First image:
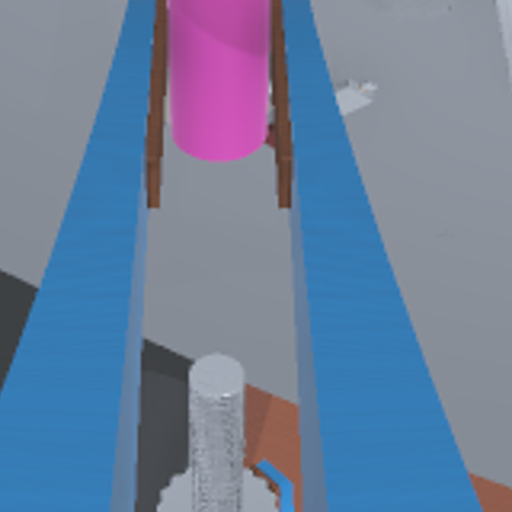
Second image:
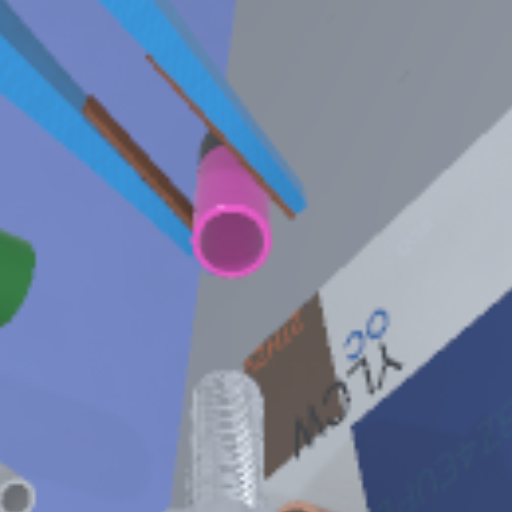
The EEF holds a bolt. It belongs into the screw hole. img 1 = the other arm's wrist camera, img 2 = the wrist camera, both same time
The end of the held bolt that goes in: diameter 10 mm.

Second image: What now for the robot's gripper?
It's lined up and straight, so push it straight in.

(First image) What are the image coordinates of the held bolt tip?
(216, 374)

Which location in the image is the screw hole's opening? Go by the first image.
(218, 131)

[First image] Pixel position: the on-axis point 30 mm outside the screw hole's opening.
(218, 272)

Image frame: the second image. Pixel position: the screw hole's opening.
(231, 242)

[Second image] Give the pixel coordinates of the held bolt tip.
(227, 399)

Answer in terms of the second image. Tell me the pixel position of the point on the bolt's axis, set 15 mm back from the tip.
(226, 452)

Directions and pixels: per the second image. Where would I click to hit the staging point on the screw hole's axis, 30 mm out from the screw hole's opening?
(229, 314)

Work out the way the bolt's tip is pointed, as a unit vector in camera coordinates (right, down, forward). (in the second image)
[0.01, -0.43, 0.90]

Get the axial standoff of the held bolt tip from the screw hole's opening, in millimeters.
57.2

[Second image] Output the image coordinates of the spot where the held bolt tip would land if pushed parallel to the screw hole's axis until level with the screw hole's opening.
(231, 244)

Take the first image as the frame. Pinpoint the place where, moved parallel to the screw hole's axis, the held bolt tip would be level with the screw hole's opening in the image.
(216, 129)
